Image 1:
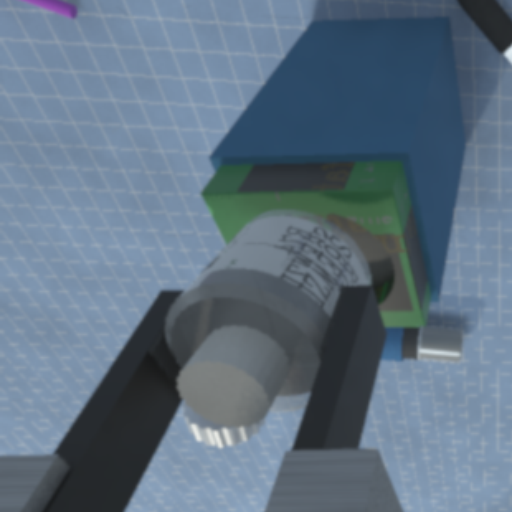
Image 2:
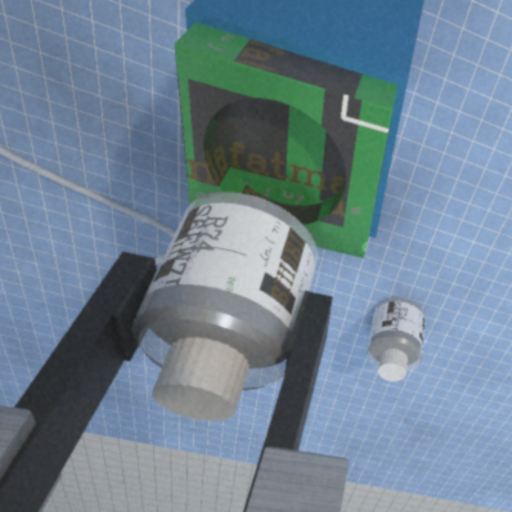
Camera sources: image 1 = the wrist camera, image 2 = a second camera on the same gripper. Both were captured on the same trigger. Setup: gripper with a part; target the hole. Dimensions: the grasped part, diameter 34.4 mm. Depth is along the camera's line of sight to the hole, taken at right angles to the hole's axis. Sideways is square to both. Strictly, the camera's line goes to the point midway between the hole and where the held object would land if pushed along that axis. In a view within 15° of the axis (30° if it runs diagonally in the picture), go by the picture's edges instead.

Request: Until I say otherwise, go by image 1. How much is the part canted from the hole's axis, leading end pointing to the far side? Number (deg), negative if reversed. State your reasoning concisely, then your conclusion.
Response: Leading end at x=306, y=268
50 mm back along its center line: x=226, y=391
If it were straight, that would be at x=243, y=418
The difference has a component of 18.6 px to the near side
At about 2.83 px/mm, that's 18.6 / 2.83 = 6.6 mm
Its tail end leans asin(6.6 / 50) = 8° that way, so its leading end points to the far side
Final answer: 8

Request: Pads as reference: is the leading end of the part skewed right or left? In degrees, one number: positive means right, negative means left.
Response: 0

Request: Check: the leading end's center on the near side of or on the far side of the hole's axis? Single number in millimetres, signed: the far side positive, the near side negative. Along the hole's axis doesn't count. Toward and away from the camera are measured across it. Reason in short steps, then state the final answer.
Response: Image 1: leading end at x=306, y=268, hole at x=330, y=266
Image 2: leading end at x=254, y=237, hole at x=276, y=167
Let g be the gap along the axis, d the offset away from image 1's camera, and s the offset to the right in image 1
s ≈ -5.4 mm
In image 1 it looks 2.8 mm out along the axis: 0.66 g + 0.75 d + 0.02 s = 2.8
In image 2 it looks 19.4 mm out along the axis: 0.56 g - 0.8 d - 0.21 s = 19.4
Solving: g = 16.9 mm, d = -11.0 mm
Final answer: -11.0

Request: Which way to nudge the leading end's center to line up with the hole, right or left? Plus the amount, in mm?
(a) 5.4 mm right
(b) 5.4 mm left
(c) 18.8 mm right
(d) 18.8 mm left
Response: a

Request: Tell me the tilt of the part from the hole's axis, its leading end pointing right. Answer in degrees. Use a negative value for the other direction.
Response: 5

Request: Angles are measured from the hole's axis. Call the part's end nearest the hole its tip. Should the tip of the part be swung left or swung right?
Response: It should be swung left.
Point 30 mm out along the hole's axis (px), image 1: x=303, y=336
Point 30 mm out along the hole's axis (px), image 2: x=246, y=231
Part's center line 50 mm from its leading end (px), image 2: x=196, y=397
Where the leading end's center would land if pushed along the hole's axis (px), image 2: x=270, y=203
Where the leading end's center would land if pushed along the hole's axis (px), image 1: x=322, y=231
